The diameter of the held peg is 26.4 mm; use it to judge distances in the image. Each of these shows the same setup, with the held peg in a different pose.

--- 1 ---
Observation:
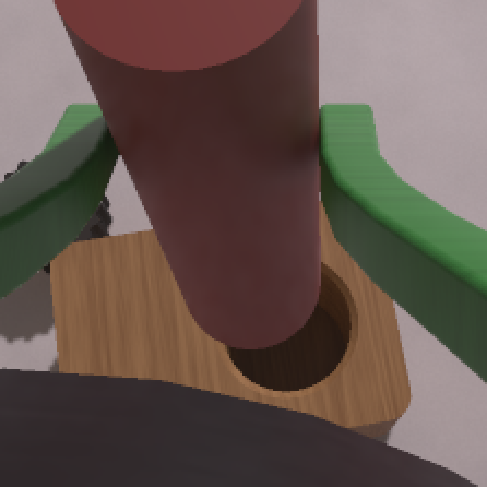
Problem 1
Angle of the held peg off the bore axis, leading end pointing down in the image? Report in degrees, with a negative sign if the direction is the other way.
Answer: 4

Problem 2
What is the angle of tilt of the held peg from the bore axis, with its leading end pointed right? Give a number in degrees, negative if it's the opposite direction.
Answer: 1

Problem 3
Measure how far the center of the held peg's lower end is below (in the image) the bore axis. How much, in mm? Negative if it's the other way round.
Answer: 1.9

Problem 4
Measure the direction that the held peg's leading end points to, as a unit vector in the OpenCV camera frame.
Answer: [0.02, 0.41, 0.91]

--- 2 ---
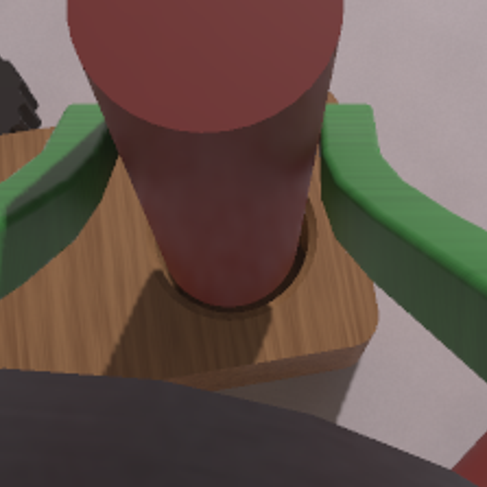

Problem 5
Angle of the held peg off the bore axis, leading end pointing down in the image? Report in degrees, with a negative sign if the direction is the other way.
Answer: 0

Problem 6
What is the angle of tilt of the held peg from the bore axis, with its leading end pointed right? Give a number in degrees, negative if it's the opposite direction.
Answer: -2

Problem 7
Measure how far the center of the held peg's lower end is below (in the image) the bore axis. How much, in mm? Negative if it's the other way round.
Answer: 3.1

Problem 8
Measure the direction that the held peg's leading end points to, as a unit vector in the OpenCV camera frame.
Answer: [-0.04, 0.31, 0.95]

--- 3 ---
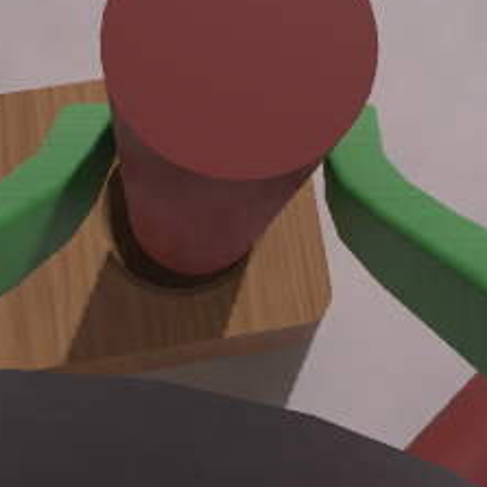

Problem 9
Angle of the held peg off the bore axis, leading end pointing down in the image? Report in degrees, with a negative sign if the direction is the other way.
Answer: -4

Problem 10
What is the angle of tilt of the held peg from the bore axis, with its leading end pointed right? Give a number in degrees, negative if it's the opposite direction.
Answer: -5

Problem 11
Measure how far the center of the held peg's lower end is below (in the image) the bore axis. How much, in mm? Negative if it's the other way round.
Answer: 0.2

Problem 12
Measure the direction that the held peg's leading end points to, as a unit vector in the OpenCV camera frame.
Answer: [-0.12, 0.22, 0.97]

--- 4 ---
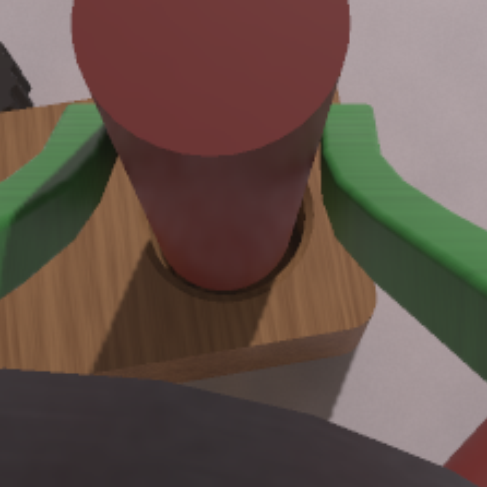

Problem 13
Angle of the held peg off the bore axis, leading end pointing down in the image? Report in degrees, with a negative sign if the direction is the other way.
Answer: -3

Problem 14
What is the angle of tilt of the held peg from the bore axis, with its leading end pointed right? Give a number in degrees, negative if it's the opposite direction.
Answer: -3

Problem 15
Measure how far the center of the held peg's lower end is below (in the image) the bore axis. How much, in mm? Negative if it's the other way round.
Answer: 2.7

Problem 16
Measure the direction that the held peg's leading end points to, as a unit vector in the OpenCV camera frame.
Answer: [-0.05, 0.27, 0.96]

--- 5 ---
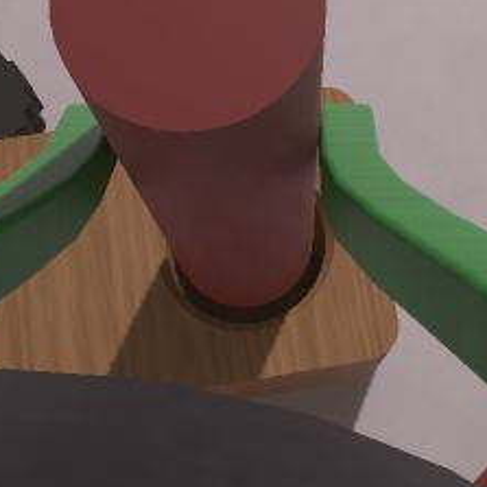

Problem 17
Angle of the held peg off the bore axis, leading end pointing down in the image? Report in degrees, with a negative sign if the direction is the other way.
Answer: 0

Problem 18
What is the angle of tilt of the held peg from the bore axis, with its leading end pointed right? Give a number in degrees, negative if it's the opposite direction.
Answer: 0

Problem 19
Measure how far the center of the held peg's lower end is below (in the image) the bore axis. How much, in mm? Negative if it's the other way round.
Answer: 0.0

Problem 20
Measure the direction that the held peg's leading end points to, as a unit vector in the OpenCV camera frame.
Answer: [0.00, 0.31, 0.95]

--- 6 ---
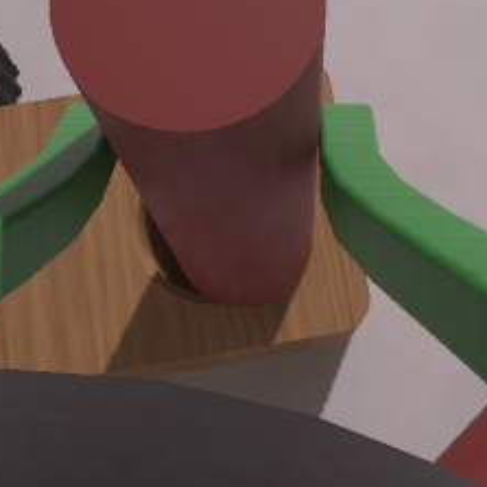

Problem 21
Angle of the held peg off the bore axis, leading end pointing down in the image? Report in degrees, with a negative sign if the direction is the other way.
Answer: 3

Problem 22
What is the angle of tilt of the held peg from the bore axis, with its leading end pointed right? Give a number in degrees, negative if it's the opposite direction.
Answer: 0

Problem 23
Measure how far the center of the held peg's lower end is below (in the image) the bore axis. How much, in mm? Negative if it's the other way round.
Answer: 4.9

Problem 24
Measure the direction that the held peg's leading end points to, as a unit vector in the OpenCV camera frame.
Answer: [0.00, 0.31, 0.95]

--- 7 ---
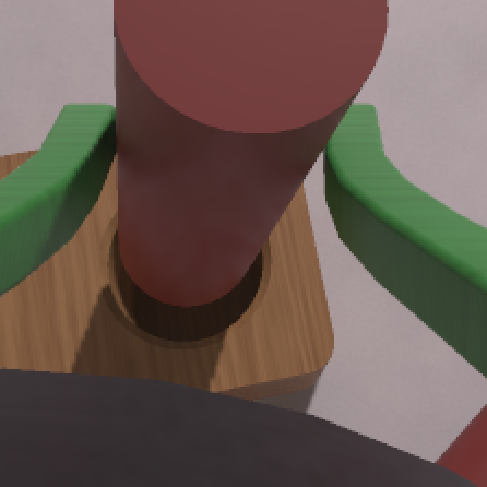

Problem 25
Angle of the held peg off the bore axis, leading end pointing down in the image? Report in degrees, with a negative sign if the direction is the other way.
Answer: 0

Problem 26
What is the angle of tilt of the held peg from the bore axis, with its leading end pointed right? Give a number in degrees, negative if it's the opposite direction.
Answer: -7

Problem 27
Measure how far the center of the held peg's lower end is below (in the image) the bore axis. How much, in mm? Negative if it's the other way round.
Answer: -2.6

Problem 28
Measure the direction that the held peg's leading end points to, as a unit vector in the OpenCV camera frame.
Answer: [-0.14, 0.31, 0.94]
